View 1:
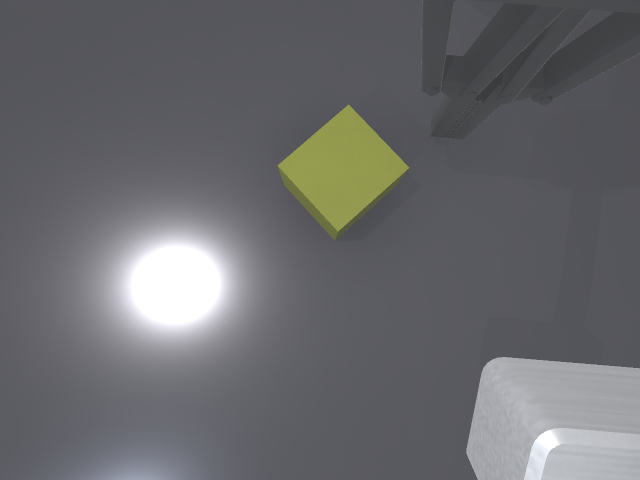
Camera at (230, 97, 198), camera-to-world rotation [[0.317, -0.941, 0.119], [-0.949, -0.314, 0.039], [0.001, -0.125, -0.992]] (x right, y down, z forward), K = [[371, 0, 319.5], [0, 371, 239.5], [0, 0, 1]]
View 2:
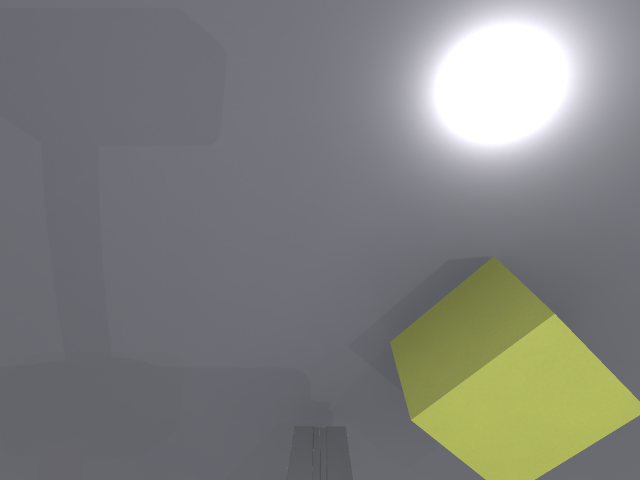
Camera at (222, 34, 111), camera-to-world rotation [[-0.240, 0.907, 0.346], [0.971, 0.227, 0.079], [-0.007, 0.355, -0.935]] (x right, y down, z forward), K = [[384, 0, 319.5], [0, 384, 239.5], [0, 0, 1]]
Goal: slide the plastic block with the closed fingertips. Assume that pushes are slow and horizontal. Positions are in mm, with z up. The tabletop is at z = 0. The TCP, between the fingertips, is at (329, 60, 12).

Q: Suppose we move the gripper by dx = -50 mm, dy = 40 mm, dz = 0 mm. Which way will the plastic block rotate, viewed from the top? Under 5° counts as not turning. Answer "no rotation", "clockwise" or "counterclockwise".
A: clockwise

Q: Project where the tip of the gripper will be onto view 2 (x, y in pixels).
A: (487, 344)

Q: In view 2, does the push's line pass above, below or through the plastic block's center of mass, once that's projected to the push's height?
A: Above it
